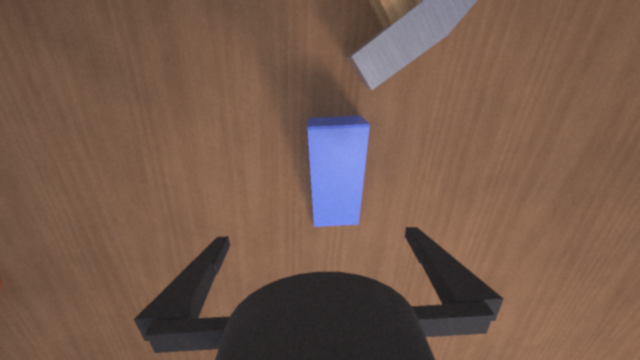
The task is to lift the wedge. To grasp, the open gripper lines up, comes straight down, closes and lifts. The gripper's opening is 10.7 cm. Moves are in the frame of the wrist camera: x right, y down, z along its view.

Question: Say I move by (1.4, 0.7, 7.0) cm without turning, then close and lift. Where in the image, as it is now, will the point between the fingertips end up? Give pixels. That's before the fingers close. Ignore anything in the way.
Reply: (334, 225)

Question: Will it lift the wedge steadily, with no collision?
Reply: No
